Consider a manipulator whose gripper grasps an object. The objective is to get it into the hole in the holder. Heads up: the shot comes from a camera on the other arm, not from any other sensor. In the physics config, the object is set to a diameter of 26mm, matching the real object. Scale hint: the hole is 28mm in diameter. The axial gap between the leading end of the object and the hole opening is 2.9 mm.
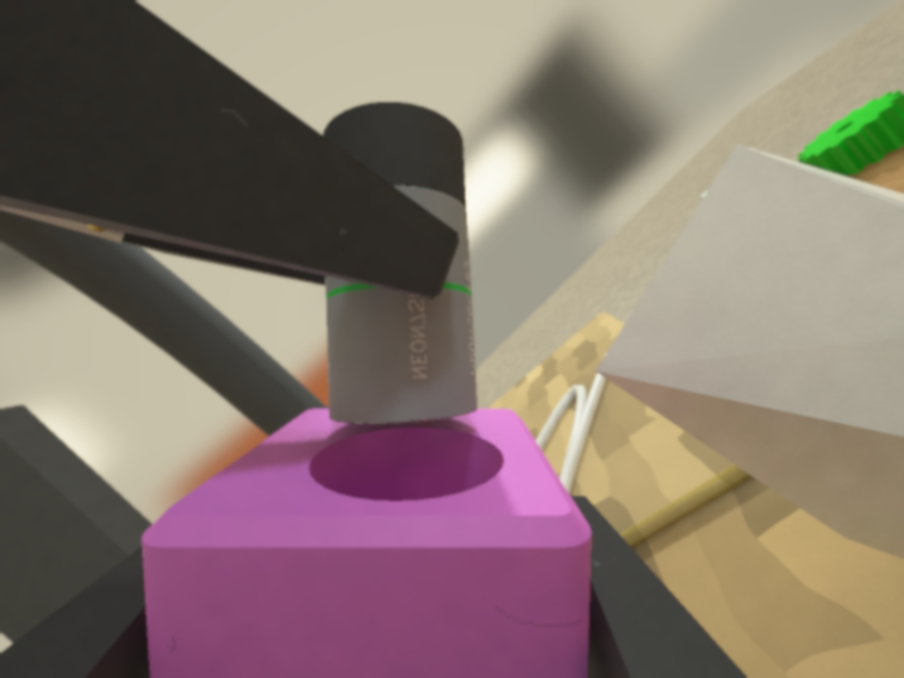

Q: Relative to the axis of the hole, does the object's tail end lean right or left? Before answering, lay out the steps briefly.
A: Tip at (405, 414)
50 mm back along its center line: (394, 146)
If it were straight, that would be at (402, 123)
The difference has a component of 8.8 px left
At about 5.66 px/mm, that's 8.8 / 5.66 = 1.6 mm
Its tail end leans asin(1.6 / 50) = 2° that way, so its tip points right
Answer: left
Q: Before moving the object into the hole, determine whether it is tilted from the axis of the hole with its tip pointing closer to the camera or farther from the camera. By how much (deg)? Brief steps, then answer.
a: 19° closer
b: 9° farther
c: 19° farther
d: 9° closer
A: If it were straight, the object would be seen about 75° from end-on
It's seen about 84° from end-on
Its tail end leans 84 - 75 = 9° farther from the camera, so its tip points closer to the camera
Answer: d
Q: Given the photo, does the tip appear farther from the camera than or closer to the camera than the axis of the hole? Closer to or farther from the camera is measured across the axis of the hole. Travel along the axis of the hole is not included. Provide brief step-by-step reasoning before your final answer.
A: Tip at (405, 414), hole at (409, 455)
Gap along the axis ≈ 2.9 mm
Pushed straight in, it lands at (405, 430)
Its miss has a component of 25.3 px farther from the camera
Scale that way ≈ 2.02 px/mm
Offset = 25.3 / 2.02 = 12.5 mm
Answer: farther
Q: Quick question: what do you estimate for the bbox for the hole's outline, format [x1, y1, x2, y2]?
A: [309, 427, 504, 500]
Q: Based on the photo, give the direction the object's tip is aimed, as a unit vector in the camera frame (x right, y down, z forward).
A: [0.05, 1.00, -0.08]
